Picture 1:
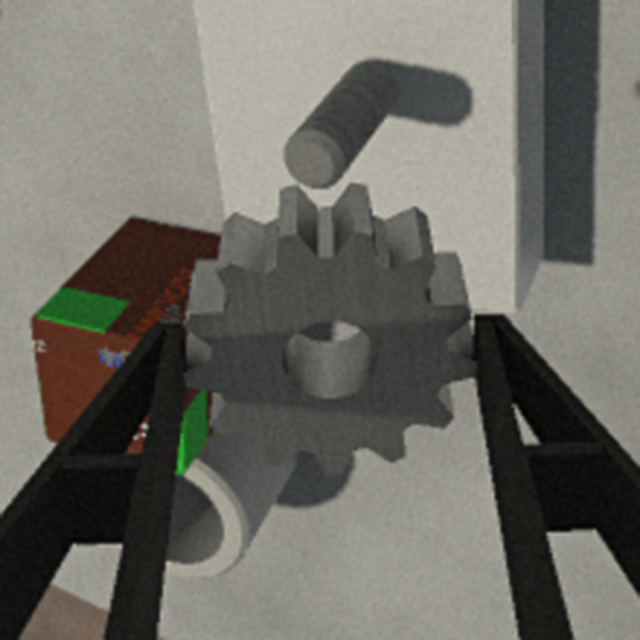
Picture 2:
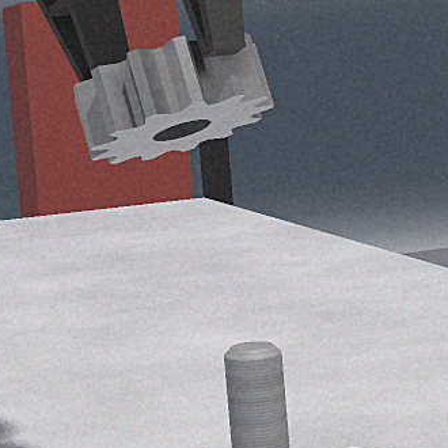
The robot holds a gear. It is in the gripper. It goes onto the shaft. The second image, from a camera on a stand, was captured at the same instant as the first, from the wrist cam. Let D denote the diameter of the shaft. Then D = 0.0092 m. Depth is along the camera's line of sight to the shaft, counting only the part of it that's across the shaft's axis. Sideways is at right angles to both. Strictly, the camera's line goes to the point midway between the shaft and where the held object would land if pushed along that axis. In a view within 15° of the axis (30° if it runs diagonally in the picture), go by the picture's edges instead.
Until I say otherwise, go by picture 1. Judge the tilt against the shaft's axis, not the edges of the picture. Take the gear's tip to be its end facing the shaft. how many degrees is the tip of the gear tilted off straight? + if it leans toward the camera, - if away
-12°
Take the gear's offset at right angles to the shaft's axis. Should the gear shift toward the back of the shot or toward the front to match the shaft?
Toward the back
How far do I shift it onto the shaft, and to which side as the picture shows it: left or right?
12 mm to the left
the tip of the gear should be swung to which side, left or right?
right
